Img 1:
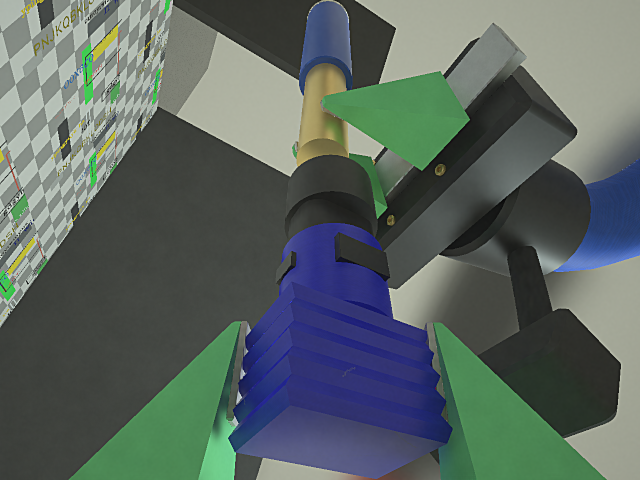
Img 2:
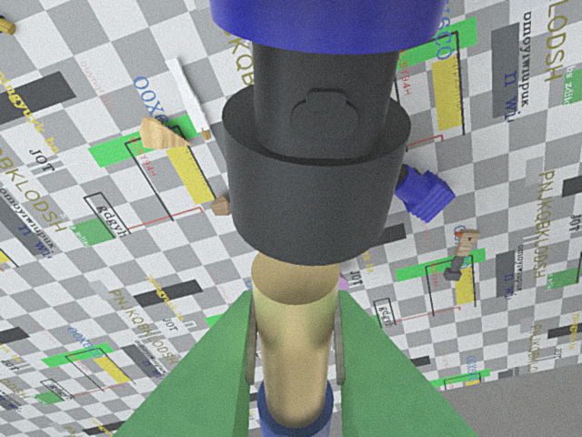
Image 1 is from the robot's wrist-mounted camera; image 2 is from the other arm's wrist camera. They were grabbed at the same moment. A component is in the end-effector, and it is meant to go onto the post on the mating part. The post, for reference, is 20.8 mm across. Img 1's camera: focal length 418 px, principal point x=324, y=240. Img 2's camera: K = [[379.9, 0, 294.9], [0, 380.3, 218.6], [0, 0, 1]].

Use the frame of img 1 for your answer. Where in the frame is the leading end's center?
x=329, y=190

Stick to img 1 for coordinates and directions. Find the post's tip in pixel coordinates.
x=322, y=161

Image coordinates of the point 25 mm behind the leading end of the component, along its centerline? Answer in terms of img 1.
x=331, y=238

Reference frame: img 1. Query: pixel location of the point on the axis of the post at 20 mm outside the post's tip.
x=321, y=193

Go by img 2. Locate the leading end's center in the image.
x=308, y=208

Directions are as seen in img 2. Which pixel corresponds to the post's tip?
x=295, y=268

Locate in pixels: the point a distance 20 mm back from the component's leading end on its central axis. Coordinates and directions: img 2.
x=316, y=114

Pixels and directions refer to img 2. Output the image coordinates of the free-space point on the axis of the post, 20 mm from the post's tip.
x=295, y=201

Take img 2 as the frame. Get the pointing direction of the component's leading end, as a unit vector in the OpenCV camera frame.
[-0.04, 0.74, 0.68]

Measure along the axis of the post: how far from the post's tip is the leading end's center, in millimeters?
19.8 mm

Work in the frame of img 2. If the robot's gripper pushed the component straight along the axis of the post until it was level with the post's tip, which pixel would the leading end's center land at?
x=306, y=274

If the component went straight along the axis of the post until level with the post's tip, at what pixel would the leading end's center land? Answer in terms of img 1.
x=330, y=158

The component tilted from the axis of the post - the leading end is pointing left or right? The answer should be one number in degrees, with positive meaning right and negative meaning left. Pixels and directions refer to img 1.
-1.9

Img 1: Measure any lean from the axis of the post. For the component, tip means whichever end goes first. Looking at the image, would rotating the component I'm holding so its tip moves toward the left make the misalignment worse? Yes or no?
Yes

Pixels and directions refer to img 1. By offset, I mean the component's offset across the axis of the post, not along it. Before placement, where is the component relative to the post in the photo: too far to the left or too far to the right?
It's too far to the right.

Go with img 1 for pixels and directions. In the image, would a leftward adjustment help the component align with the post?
Yes

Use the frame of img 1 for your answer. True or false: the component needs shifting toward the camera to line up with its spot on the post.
False

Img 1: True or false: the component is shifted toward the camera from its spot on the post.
True

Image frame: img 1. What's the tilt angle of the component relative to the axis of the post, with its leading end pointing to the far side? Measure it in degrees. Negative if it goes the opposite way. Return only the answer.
+1.5
